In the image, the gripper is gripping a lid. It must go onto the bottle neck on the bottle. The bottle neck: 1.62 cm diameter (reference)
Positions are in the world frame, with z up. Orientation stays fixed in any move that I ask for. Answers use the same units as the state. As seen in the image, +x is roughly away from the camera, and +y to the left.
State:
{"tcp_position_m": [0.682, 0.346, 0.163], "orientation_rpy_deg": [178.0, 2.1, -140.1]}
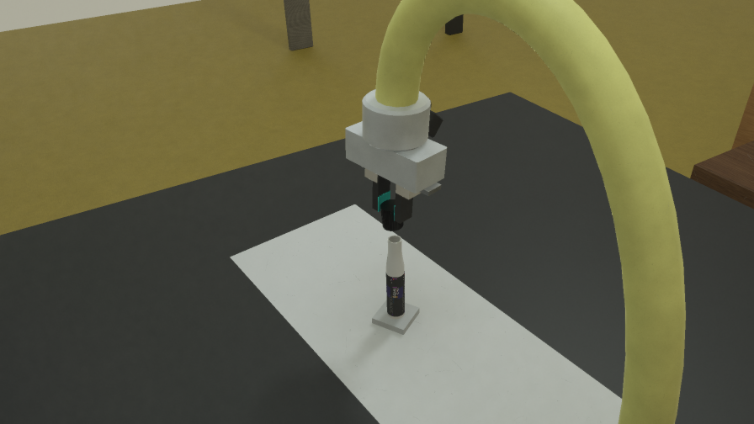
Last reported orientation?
[178.0, 2.1, -140.1]
